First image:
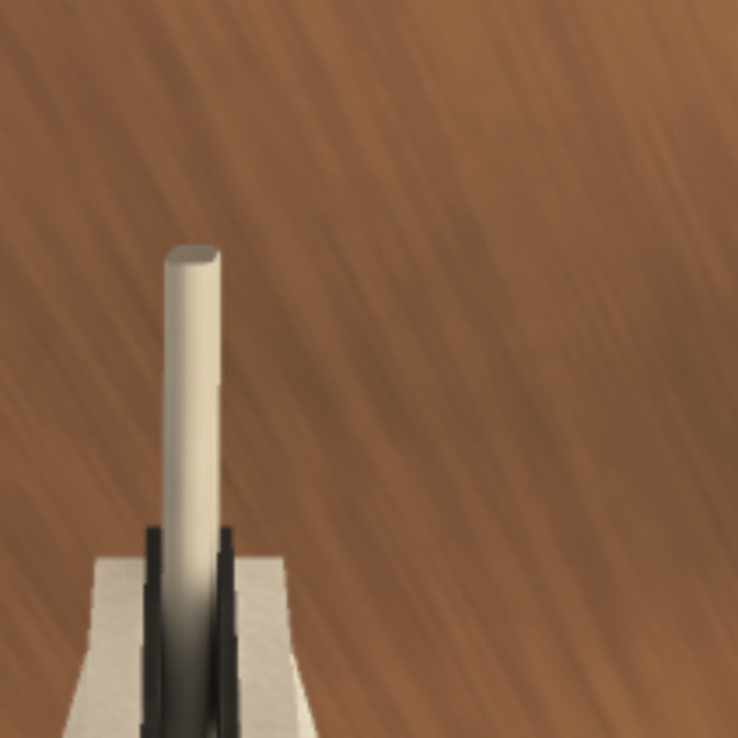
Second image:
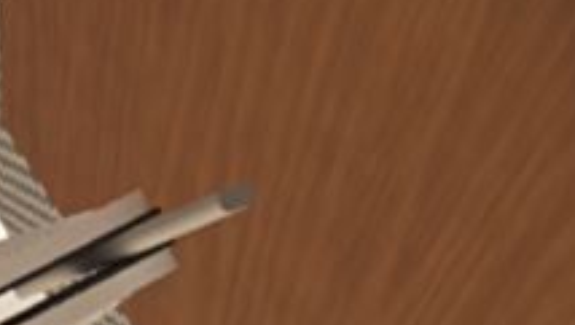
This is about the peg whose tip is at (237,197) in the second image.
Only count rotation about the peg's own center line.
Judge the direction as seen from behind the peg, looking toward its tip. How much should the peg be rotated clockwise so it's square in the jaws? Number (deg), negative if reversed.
7
